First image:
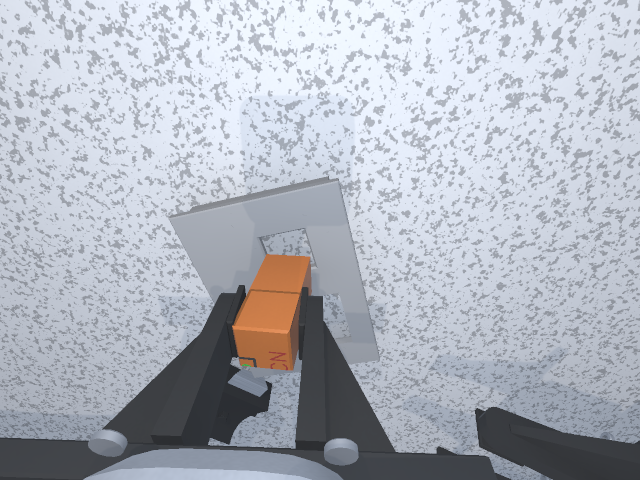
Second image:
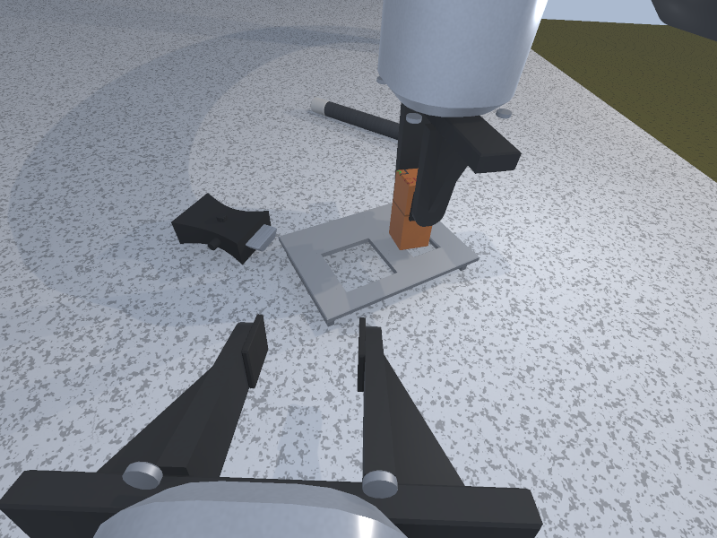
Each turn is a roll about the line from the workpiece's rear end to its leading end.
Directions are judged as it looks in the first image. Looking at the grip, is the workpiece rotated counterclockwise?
Yes
